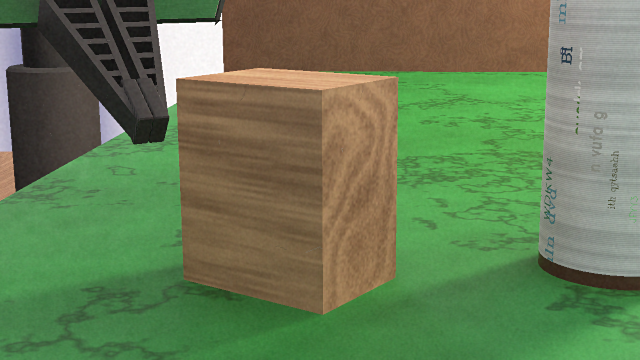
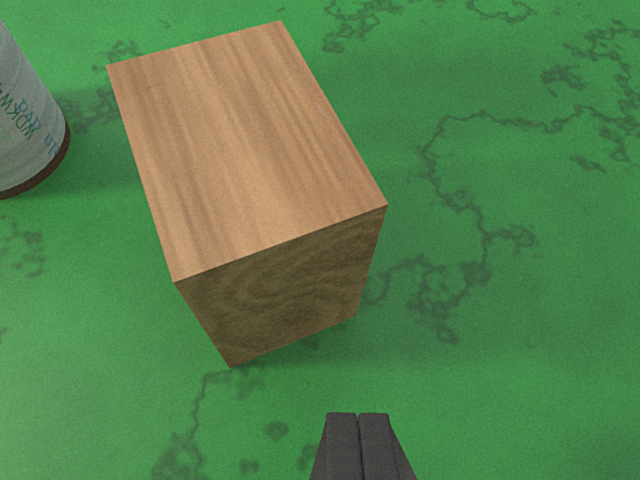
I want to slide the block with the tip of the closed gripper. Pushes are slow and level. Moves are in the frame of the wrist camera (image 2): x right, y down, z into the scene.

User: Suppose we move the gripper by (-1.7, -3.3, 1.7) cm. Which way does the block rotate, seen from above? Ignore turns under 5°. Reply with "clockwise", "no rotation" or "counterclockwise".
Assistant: no rotation
